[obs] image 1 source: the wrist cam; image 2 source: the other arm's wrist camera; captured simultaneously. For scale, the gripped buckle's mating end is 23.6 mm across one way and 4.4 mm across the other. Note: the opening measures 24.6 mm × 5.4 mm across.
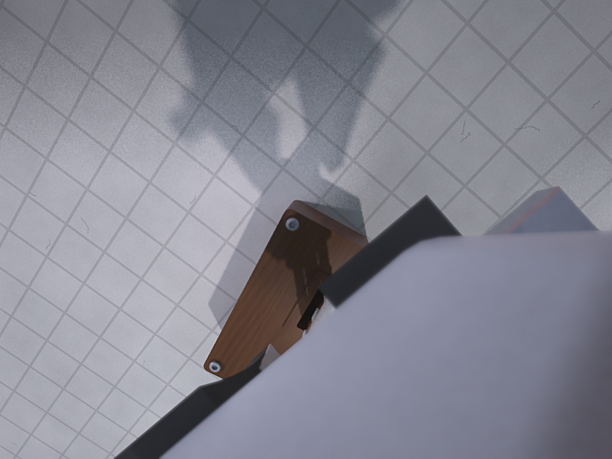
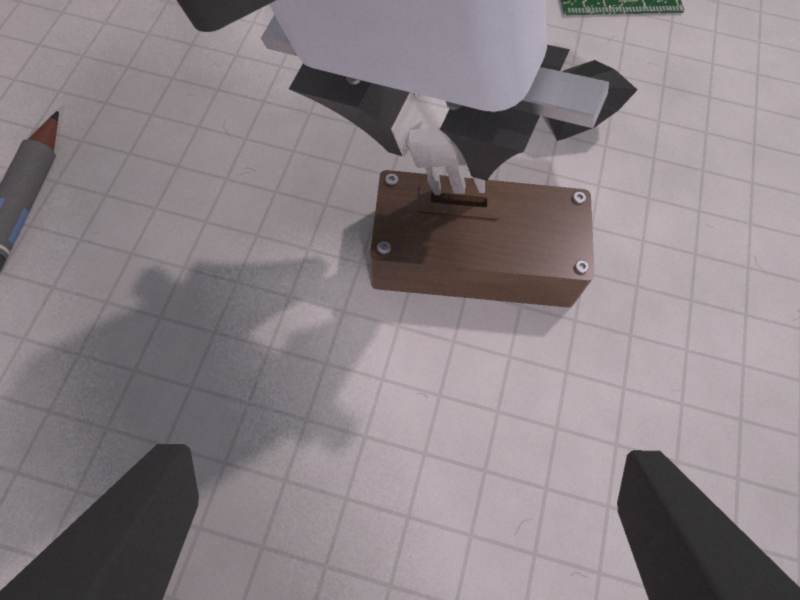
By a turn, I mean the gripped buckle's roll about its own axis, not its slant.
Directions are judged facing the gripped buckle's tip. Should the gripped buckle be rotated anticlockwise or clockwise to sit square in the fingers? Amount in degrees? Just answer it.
21° anticlockwise
